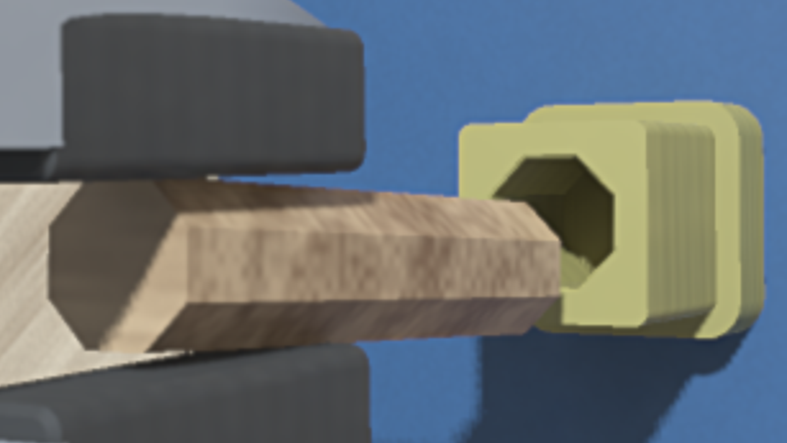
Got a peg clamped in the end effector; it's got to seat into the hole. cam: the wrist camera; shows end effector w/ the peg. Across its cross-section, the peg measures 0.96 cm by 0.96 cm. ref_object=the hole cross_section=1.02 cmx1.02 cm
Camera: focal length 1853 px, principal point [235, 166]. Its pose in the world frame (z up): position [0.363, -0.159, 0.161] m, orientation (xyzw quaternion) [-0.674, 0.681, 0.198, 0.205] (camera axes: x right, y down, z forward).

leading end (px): [500, 267]
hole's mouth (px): [550, 222]
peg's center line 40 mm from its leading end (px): [178, 263]
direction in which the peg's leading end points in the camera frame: [0.57, 0.05, 0.82]
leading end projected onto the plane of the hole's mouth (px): [541, 263]
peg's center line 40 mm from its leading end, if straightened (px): [197, 295]
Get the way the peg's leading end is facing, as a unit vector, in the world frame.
[-0.04, -0.03, -1.00]
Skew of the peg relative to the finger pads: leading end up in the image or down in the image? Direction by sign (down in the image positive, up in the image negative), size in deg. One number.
4
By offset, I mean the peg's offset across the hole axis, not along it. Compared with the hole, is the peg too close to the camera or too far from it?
Too far
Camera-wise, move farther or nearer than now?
Nearer
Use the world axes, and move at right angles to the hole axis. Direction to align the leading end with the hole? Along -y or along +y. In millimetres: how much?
-y, 0.8 mm
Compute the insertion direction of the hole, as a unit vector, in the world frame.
[0.00, 0.00, -1.00]
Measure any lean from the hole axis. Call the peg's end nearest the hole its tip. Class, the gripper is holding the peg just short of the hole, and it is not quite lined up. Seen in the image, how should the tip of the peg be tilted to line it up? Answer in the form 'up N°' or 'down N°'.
up 3°
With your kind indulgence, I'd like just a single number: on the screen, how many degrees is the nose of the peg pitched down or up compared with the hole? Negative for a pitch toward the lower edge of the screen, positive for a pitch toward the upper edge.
-3°
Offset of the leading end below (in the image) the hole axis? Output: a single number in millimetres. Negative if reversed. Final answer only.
3.1
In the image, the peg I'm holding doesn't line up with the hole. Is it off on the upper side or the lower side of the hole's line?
lower
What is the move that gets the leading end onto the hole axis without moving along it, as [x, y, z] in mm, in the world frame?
[3.2, -0.8, 0.0]
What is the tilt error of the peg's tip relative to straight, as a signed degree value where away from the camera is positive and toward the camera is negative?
-2°
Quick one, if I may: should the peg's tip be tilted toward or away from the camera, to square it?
Away
